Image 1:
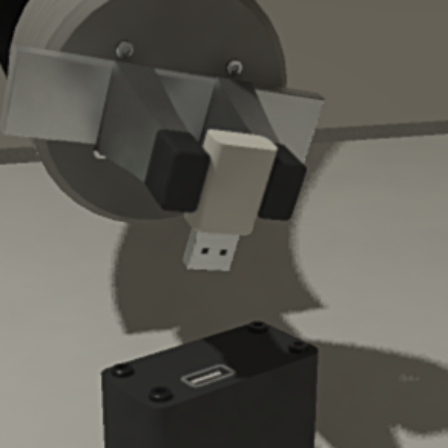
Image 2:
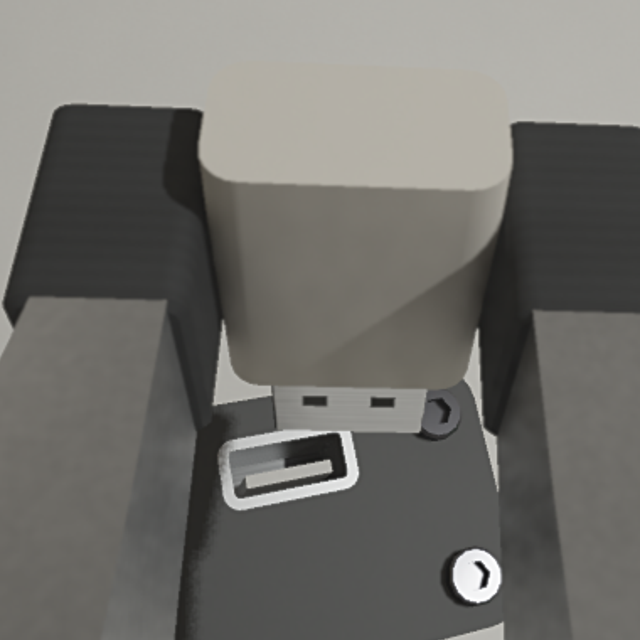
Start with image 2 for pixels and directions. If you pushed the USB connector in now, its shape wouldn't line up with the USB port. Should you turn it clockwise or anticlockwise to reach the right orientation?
Turn it anticlockwise.
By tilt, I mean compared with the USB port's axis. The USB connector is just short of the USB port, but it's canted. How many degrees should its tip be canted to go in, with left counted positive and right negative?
+11°
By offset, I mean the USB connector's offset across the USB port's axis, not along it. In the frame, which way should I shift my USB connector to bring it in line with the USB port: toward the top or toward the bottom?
top
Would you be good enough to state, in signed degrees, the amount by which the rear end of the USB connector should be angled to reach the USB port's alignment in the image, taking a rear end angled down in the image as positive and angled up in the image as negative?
+12°
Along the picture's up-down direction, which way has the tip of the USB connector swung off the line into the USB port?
Downward
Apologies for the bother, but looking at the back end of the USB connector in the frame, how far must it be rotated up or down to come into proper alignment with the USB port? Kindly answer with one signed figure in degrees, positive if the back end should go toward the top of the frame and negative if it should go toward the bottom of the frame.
-12°
